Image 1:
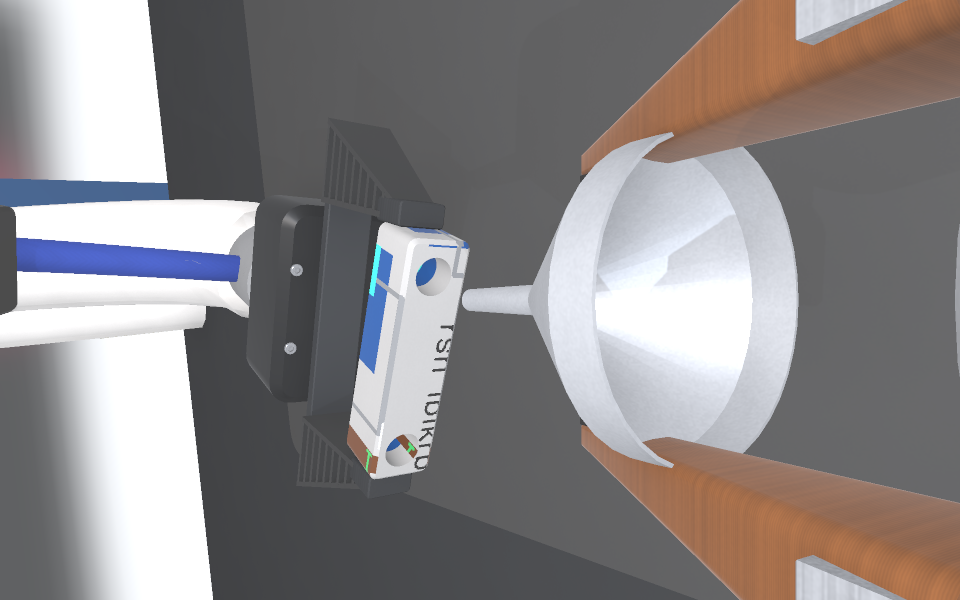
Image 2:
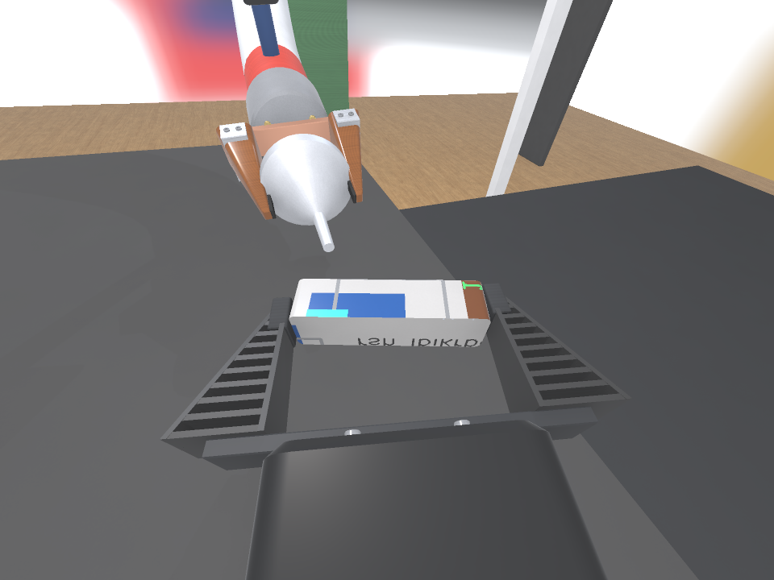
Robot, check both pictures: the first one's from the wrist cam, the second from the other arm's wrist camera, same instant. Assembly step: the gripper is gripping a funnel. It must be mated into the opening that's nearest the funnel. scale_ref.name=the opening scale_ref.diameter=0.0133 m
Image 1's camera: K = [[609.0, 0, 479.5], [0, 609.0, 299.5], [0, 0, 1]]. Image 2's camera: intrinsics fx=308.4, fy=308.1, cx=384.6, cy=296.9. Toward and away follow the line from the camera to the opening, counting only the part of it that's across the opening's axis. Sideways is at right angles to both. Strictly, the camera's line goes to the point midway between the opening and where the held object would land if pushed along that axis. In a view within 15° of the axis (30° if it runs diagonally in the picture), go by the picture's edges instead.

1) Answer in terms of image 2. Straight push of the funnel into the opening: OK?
Not yet. Tilt the funnel's back end 18° right and 6° closer to the camera, pivoting on its tip. Shift the funnel 3.1 mm right and 3.2 mm farther from the camera. Then guide it straight in.
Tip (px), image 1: [470, 300]
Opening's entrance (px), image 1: [433, 277]
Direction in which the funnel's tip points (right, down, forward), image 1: [-0.58, 0.00, 0.81]
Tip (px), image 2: [328, 247]
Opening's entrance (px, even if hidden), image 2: [326, 291]
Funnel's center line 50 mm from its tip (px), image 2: [313, 200]
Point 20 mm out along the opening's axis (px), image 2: [331, 263]
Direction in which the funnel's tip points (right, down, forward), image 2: [0.32, 0.72, -0.62]
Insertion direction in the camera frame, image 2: [-0.02, 0.77, -0.63]
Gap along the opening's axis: 28.7 mm
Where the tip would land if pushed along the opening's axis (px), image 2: [321, 285]
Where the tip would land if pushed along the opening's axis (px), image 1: [424, 270]
